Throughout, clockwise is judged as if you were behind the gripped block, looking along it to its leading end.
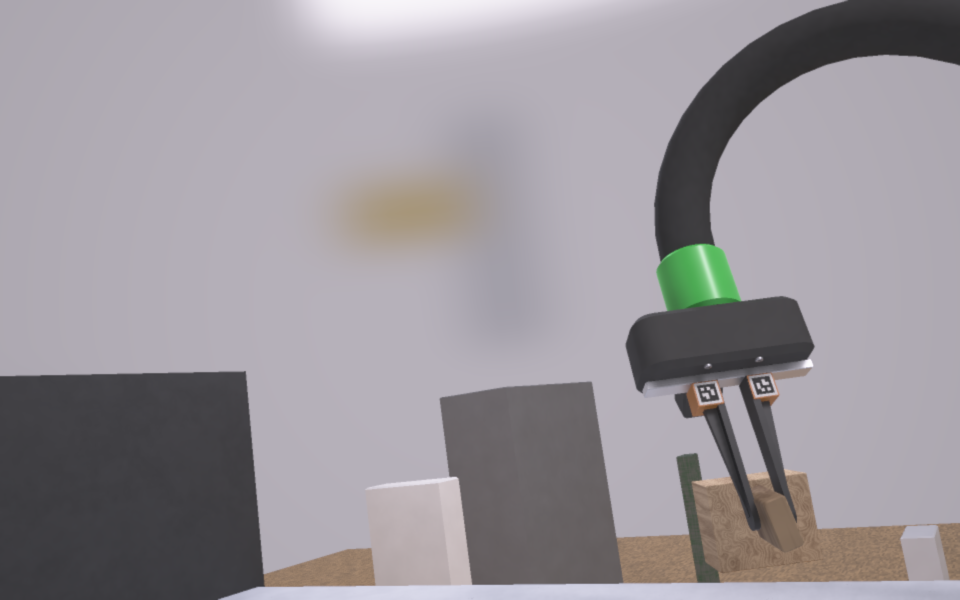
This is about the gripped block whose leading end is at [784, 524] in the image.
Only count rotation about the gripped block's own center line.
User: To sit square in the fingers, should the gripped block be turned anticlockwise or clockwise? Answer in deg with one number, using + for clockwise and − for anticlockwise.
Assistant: -15
